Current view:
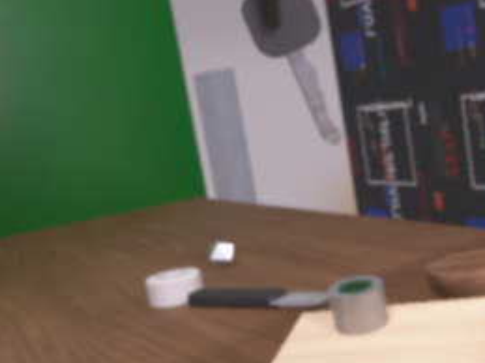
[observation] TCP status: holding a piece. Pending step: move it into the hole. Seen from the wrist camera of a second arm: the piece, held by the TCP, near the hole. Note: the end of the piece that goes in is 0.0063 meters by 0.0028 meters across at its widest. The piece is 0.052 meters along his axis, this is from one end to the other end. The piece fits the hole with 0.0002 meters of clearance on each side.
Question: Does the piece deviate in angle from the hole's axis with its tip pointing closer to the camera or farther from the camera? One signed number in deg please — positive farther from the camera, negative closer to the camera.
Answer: 1

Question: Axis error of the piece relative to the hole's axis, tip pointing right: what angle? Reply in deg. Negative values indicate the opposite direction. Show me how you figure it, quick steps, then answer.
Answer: Tip at (336, 144)
30 mm back along its center line: (298, 55)
If it were straight, that would be at (318, 48)
The difference has a component of 20.7 px left
At about 3.27 px/mm, that's 20.7 / 3.27 = 6.3 mm
Its rear end leans asin(6.3 / 30) = 12° that way, so its tip points right
So: 12

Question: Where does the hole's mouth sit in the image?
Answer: (355, 286)

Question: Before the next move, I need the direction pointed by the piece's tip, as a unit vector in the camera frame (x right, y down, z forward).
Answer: [0.38, 0.85, 0.36]

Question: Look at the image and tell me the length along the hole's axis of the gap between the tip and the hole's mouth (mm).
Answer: 49.4

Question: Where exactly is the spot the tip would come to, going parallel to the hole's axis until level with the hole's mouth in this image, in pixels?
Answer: (364, 285)
